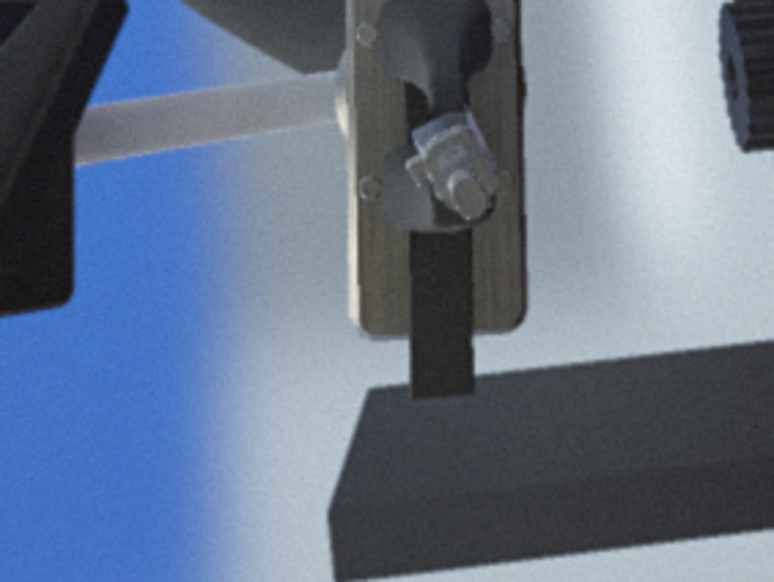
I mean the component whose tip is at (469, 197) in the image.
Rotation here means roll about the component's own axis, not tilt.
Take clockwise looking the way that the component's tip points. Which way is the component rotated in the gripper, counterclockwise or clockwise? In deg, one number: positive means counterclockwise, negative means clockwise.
-26
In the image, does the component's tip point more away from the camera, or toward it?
toward
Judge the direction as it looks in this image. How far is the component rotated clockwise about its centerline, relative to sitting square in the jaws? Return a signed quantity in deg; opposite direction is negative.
-26
